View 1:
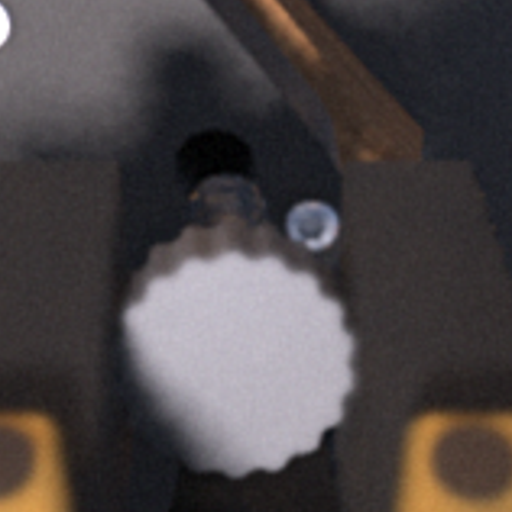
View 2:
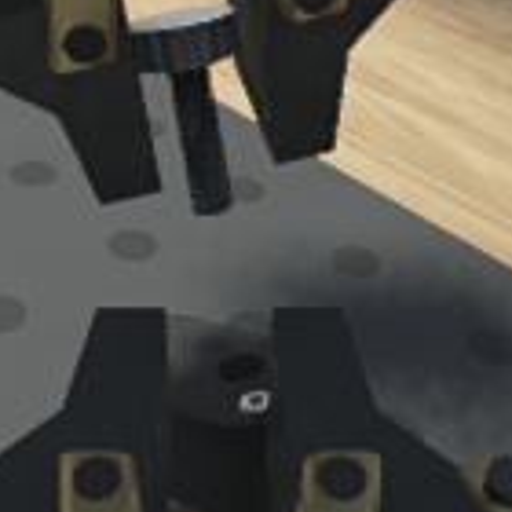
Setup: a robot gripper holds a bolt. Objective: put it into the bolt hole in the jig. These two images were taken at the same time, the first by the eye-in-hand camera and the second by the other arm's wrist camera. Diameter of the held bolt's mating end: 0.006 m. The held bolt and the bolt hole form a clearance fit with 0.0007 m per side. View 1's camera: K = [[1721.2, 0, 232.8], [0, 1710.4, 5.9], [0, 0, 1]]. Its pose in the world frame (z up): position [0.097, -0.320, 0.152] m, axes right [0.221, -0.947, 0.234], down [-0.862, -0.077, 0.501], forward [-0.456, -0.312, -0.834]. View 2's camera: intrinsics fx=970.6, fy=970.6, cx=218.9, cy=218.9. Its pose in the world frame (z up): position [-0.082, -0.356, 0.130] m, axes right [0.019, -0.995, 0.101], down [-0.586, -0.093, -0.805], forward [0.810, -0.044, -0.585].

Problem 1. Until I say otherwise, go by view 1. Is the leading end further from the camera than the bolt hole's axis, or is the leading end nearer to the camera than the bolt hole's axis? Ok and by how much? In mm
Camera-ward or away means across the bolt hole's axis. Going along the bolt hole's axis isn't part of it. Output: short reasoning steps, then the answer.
View 1: leading end at [226, 212], bolt hole at [214, 168]
View 2: leading end at [213, 208], bolt hole at [240, 367]
Let g be the gap along the axis, d the offset away from view 1's camera, and s the offset to the right in view 1
s ≈ 1.1 mm
In view 1 it looks 3.2 mm out along the axis: 0.32 g + 0.95 d - 0.01 s = 3.2
In view 2 it looks 21.6 mm out along the axis: 0.87 g - 0.5 d + 0.03 s = 21.6
Solving: g = 22.4 mm, d = -4.2 mm
Answer: Nearer, 4.2 mm

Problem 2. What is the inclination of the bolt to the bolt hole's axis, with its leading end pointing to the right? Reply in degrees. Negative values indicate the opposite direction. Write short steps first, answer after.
Leading end at [226, 212]
20 mm back along its center line: [232, 323]
If it were straight, that would be at [225, 323]
The difference has a component of 6.5 px to the right
At about 15.99 px/mm, that's 6.5 / 15.99 = 0.4 mm
Its rear end leans asin(0.4 / 20) = 1° that way, so its leading end points to the left
Answer: -1

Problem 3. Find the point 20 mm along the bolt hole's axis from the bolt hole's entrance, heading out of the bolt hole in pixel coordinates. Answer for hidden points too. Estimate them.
[211, 253]

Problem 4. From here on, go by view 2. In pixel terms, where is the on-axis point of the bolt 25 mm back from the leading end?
[180, 26]

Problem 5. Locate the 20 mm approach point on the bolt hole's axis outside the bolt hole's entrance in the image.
[213, 237]

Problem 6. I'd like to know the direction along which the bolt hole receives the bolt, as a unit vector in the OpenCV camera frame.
[0.19, 0.91, 0.36]

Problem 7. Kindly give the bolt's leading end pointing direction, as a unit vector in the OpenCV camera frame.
[0.17, 0.92, 0.36]

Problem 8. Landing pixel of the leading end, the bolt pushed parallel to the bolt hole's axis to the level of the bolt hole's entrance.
[242, 351]

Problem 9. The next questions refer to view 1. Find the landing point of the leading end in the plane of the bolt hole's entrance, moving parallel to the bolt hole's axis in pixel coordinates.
[227, 122]
